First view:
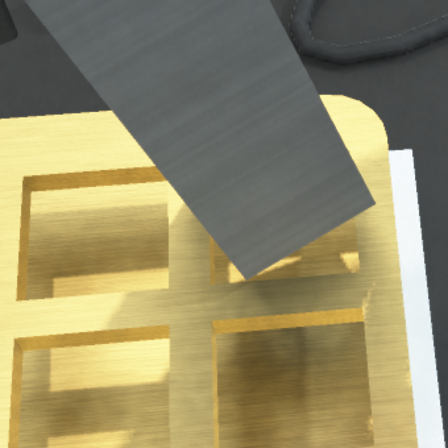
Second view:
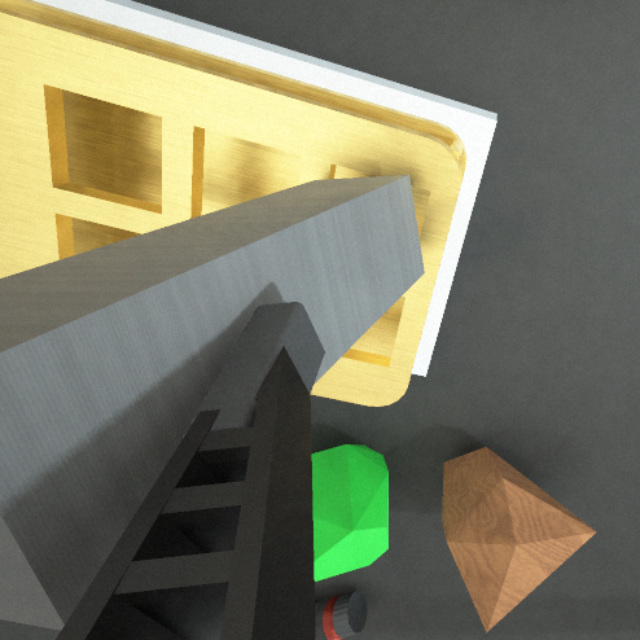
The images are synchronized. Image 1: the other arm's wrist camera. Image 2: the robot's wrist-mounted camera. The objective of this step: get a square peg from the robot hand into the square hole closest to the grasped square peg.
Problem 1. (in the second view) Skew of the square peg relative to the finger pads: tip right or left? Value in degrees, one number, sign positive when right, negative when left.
+13
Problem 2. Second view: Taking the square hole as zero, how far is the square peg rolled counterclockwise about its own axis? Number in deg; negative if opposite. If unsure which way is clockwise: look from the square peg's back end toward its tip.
+22
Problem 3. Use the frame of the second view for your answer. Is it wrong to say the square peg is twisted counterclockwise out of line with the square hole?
No
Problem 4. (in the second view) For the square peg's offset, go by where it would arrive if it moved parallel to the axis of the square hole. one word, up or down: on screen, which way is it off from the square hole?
up
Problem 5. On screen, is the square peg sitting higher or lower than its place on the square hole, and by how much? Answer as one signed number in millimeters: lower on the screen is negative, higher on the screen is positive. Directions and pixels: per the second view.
+1.5 mm
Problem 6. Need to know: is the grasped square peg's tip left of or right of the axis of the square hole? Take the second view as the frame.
Right
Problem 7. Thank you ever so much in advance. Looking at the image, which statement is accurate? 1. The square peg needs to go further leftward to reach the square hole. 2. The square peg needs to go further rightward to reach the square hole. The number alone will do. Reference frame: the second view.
1
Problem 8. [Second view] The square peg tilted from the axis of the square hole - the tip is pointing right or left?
Right
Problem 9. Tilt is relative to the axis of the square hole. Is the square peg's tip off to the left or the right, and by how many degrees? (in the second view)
The right, 13°
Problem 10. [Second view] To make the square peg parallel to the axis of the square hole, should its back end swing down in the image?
Yes
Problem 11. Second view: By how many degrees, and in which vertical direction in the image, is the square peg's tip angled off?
4° down
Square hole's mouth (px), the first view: (282, 215)
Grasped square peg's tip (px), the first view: (281, 190)
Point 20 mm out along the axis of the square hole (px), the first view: (271, 167)
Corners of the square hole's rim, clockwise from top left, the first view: (207, 161), (349, 150), (359, 271), (210, 284)
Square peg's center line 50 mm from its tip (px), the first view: (195, 57)
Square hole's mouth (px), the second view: (373, 222)
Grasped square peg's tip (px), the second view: (370, 227)
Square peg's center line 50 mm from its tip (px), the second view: (276, 282)
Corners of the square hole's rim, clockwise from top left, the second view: (331, 163), (430, 191), (410, 275), (317, 252)
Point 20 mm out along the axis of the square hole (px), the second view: (357, 243)
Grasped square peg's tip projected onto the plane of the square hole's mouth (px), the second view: (376, 219)
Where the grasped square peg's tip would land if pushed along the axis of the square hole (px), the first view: (285, 209)
